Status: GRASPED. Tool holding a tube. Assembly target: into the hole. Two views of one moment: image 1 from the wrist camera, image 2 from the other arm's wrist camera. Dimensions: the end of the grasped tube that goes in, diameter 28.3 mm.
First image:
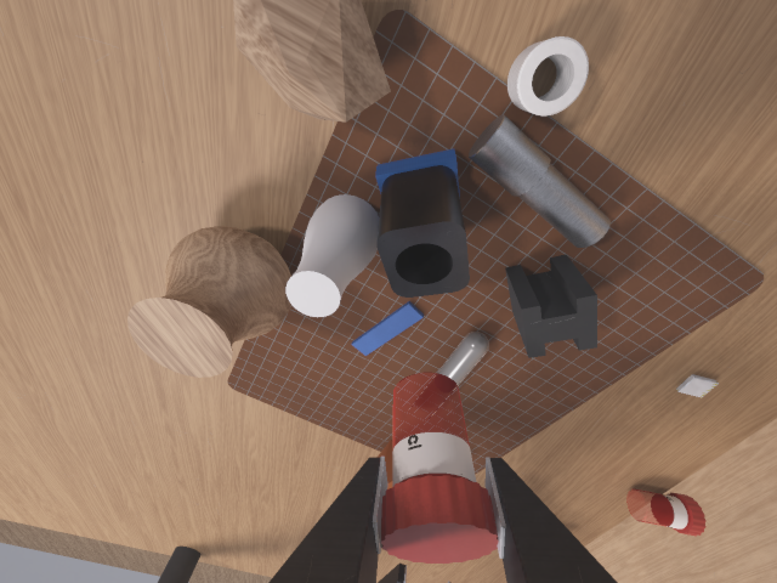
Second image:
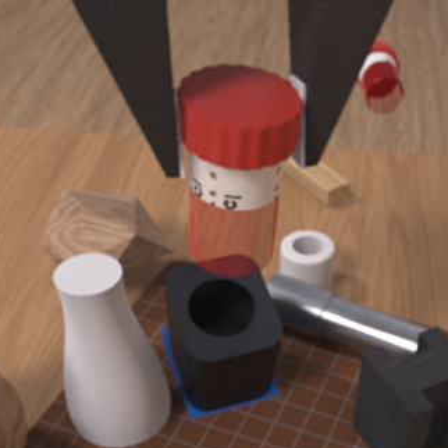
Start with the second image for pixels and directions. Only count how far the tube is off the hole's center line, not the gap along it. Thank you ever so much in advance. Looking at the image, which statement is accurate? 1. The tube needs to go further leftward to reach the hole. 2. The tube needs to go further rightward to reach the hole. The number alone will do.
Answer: 1
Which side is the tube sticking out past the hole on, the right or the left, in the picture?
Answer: right
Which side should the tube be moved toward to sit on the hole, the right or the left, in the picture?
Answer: left
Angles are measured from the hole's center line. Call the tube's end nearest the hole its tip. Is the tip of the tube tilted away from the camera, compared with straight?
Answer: No
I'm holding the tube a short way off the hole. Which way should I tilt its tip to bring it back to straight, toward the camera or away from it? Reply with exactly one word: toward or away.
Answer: away
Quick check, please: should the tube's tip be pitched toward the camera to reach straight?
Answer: No
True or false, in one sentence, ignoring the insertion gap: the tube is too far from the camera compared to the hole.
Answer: False, it is not too far from the camera.
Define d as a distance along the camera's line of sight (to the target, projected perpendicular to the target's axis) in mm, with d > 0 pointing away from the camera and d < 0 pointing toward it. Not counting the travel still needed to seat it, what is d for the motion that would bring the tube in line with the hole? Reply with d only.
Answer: 17
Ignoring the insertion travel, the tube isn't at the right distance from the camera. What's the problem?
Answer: It's too close to the camera.
